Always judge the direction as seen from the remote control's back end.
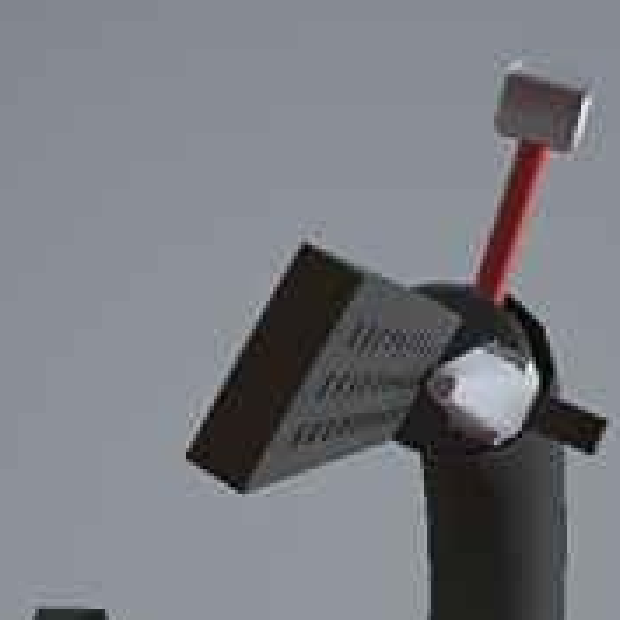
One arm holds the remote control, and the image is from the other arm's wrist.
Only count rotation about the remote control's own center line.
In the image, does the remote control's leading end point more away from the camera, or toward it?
Toward

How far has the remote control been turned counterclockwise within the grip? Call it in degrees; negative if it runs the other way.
9
